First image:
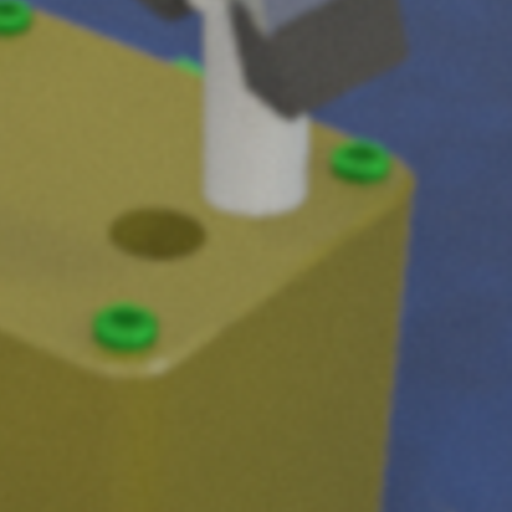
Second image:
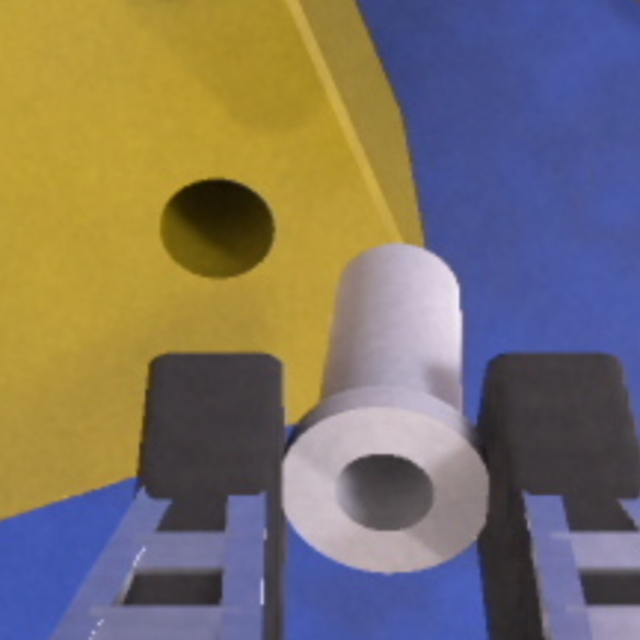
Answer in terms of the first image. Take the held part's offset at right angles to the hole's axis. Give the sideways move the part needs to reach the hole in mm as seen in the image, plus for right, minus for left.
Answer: -8.5 mm

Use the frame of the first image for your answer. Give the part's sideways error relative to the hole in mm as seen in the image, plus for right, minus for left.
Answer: +8.5 mm

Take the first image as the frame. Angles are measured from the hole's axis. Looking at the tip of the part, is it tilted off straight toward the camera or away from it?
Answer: Toward

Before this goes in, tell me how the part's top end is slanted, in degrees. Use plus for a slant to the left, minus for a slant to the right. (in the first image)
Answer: +3.1°

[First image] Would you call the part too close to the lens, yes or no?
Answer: Yes

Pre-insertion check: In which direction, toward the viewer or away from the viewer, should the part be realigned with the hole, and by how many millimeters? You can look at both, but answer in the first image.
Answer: Away from the viewer, 10.7 mm

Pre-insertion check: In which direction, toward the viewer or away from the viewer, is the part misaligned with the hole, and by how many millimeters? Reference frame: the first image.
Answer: Toward the viewer, 10.7 mm
